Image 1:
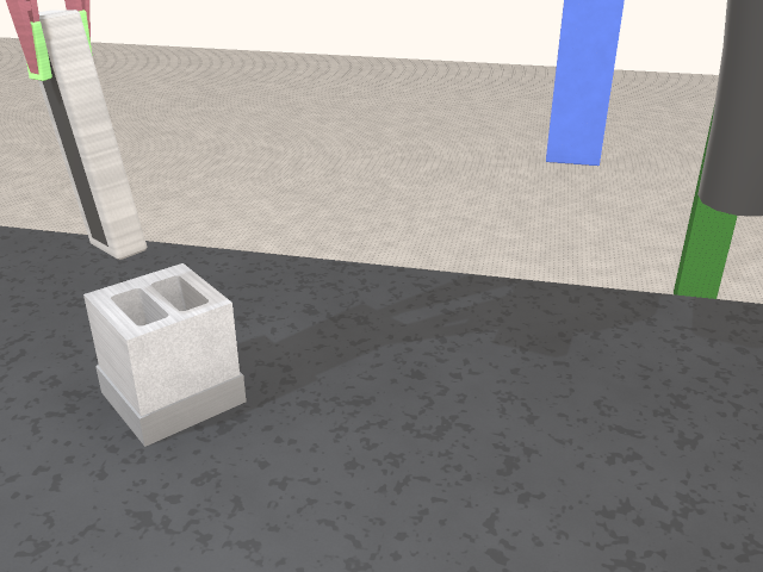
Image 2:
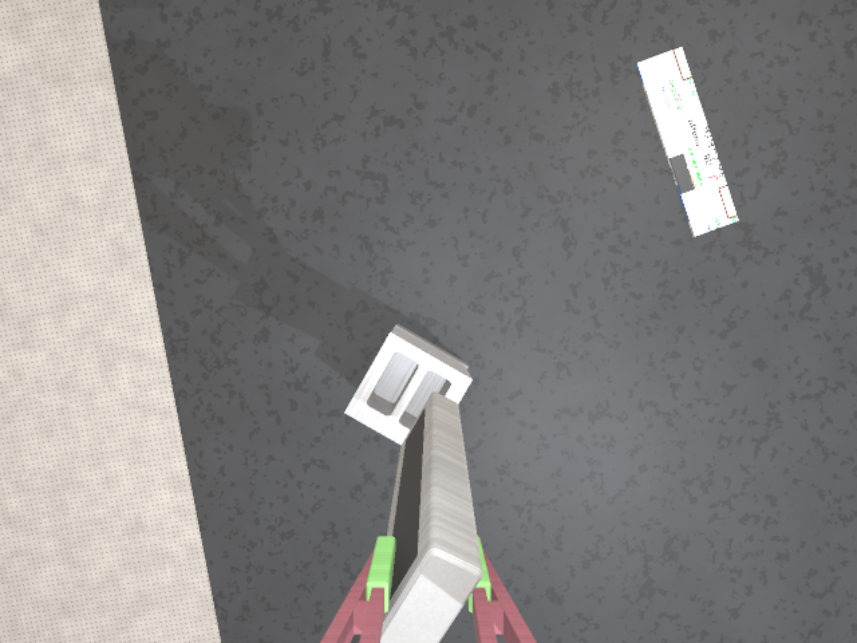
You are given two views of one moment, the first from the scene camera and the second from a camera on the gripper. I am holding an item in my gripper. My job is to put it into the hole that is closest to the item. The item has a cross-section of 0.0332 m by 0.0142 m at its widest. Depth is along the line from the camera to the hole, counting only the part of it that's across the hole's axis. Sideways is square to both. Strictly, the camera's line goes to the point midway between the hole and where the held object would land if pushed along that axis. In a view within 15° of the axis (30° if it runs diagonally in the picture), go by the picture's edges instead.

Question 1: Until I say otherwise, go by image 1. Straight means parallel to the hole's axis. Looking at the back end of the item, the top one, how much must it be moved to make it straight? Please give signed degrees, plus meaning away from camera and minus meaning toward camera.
-6°
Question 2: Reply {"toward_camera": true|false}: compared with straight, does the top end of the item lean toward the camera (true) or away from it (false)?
{"toward_camera": false}
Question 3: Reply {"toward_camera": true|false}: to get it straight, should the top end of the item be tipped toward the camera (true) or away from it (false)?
{"toward_camera": true}
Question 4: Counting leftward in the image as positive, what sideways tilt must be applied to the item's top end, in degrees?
-6°
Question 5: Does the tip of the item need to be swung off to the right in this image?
No.
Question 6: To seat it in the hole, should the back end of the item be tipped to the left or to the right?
right
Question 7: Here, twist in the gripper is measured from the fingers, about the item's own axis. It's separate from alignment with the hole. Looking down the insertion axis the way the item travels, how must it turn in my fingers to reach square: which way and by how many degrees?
Counterclockwise, 28 degrees
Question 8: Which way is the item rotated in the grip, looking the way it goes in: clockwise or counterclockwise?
clockwise
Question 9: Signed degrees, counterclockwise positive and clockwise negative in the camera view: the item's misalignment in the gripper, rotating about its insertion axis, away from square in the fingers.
-28°
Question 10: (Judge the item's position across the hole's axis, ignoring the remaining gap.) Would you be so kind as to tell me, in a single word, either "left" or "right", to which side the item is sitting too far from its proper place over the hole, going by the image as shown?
left
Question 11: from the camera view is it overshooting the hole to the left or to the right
to the left
